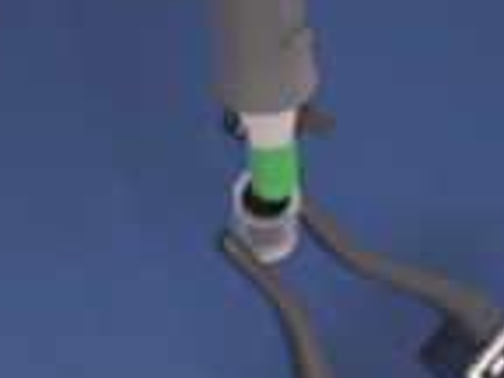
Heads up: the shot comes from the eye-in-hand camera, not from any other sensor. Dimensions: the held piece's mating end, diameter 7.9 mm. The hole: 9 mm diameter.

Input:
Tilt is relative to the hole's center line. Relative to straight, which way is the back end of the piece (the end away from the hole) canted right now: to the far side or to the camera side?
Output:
Far side
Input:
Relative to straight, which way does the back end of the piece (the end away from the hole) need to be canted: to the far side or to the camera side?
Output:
Camera side
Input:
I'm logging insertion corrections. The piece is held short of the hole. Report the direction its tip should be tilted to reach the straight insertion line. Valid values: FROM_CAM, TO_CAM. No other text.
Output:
FROM_CAM
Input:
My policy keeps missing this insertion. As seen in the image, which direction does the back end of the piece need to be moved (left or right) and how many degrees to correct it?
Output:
Right, 4 degrees
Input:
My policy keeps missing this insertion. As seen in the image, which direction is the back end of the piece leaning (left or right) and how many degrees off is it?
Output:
Left, 4 degrees
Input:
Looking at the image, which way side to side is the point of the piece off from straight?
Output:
Right
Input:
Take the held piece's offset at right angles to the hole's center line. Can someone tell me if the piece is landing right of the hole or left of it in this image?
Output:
It's landing right of it.
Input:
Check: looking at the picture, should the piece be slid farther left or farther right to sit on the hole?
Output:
Farther left
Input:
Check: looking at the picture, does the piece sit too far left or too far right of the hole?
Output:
Too far right
